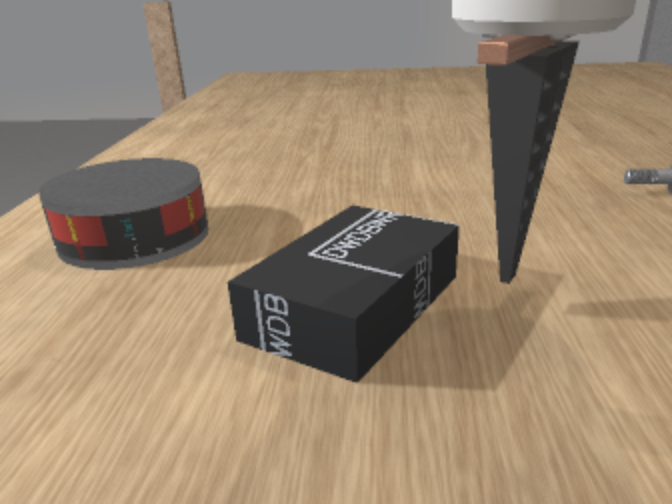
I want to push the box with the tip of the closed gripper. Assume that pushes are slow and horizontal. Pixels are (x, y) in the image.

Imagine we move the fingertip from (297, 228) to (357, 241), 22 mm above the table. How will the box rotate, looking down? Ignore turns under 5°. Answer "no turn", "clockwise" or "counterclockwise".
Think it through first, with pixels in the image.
In the image, it goes mostly right.
The center of mass is at (354, 279). Projected to the push's height, it's at (353, 263).
The push's line passes above the center of mass.
Pushing right, above the center of mass, turns it clockwise.
Answer: clockwise
